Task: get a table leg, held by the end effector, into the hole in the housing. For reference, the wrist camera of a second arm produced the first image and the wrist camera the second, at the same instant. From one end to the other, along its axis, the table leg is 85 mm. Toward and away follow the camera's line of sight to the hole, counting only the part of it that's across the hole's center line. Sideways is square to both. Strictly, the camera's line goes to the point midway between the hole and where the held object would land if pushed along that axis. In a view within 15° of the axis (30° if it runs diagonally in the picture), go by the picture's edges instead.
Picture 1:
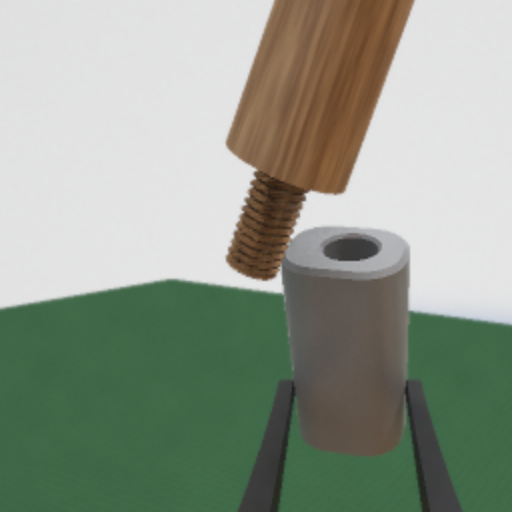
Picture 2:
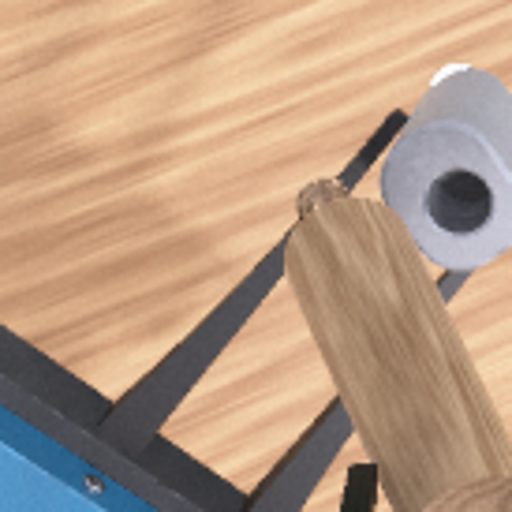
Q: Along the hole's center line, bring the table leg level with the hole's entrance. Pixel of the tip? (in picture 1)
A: (253, 284)
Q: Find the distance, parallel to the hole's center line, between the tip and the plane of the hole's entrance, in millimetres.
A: 3.5 mm
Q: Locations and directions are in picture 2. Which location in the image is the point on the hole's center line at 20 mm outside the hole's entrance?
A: (446, 240)
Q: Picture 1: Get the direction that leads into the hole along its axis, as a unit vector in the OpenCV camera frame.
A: [0.02, 0.81, 0.59]
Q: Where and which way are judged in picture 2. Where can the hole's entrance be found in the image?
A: (458, 203)
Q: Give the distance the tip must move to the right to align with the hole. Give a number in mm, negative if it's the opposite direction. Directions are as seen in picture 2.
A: 20.8
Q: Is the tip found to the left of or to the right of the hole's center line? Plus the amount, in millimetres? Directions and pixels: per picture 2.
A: Left, 20.8 mm
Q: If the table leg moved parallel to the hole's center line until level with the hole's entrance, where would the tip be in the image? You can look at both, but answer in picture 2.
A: (327, 196)
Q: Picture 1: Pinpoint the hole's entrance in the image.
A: (350, 246)
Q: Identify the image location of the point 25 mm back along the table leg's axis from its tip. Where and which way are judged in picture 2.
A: (357, 274)
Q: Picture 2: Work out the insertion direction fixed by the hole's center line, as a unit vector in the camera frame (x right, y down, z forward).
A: [0.06, -0.47, 0.88]
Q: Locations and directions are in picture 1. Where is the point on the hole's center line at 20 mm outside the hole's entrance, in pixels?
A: (347, 148)
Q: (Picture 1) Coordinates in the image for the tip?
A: (251, 267)
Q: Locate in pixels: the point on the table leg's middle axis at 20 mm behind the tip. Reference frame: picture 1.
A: (288, 163)
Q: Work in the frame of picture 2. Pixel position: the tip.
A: (323, 202)
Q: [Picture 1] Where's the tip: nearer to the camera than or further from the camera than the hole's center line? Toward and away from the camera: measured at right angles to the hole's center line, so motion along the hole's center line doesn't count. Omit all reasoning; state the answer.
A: Nearer
